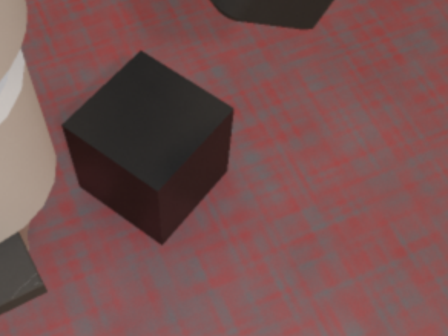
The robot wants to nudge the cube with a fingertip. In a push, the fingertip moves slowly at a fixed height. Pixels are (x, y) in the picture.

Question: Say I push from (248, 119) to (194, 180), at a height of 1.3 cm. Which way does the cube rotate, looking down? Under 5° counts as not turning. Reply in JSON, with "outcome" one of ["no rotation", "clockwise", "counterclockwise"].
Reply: {"outcome": "clockwise"}
